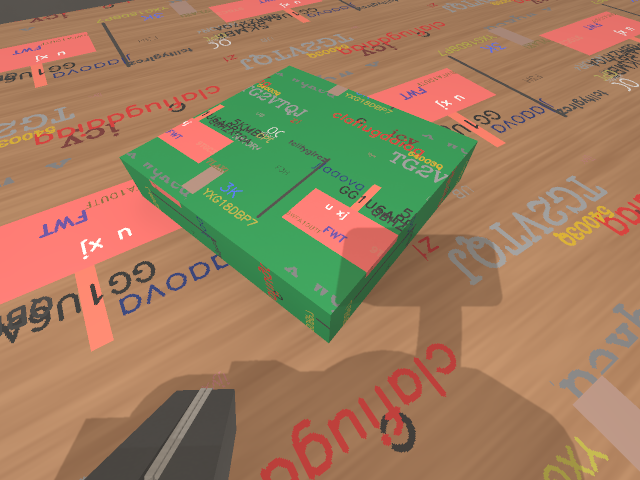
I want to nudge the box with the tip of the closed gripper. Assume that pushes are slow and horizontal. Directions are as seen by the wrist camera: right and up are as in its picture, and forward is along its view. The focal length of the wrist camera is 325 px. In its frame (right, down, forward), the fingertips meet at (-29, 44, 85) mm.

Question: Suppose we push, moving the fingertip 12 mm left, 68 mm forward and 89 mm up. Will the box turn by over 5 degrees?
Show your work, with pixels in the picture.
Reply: The push goes from (208, 407) to (232, 143).
In the picture, it goes mostly up.
The center of mass is at (304, 169). Projected to the push's height, it's at (303, 159).
The push's line passes left of the center of mass.
Pushing up, left of the center of mass, turns it clockwise.
Answer: Yes.

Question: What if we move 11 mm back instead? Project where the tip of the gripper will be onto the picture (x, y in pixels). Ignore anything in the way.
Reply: (191, 432)

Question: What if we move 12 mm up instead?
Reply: (208, 360)
